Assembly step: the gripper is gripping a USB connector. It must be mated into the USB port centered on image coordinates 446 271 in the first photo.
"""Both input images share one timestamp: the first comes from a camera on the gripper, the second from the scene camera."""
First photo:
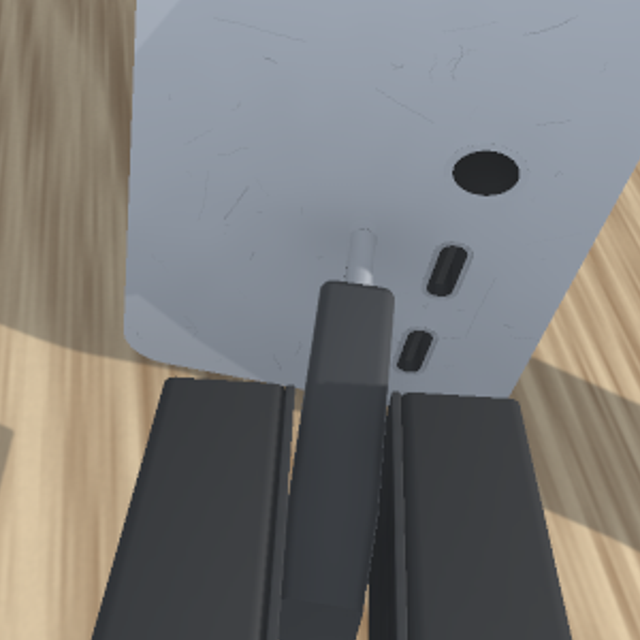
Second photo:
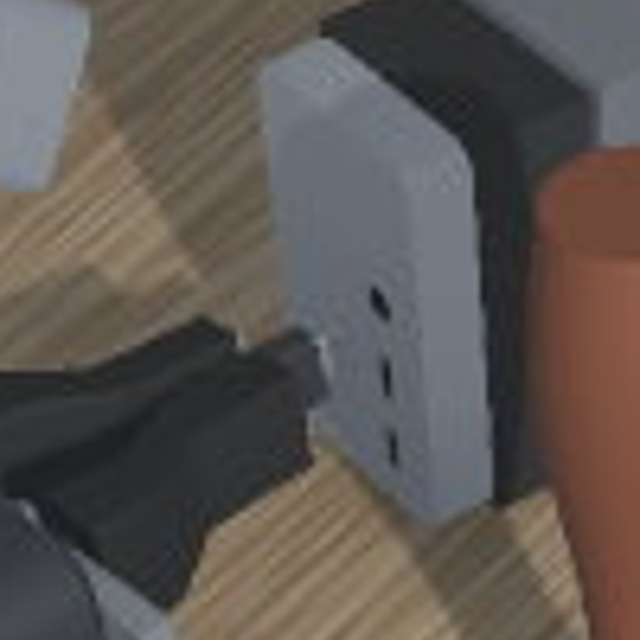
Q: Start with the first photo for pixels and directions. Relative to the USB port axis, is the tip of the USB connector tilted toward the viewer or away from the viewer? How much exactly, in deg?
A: 4° toward
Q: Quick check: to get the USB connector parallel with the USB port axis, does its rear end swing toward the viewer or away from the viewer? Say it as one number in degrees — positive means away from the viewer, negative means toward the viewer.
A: -4
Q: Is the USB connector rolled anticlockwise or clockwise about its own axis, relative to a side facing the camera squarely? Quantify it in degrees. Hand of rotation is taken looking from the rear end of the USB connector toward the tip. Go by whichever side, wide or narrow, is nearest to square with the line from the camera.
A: 1° clockwise
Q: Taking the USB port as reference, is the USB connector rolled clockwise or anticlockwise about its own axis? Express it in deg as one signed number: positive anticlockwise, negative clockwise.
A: 5
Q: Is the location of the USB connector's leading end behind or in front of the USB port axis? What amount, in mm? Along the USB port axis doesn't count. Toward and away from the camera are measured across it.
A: 4 mm in front
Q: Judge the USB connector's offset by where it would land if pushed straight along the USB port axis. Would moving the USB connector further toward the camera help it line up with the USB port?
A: No
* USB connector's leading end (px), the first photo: (361, 251)
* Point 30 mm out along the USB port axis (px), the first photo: (444, 621)
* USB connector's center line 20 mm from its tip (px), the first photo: (335, 471)
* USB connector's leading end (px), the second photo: (347, 342)
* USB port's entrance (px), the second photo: (386, 377)
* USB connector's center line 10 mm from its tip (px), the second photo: (299, 369)
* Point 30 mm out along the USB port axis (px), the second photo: (239, 448)
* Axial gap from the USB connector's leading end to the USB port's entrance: 2 mm
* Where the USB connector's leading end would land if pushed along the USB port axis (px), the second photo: (355, 339)
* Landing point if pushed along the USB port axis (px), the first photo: (362, 238)
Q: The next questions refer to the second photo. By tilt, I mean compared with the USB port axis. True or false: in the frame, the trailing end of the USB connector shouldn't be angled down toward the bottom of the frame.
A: True
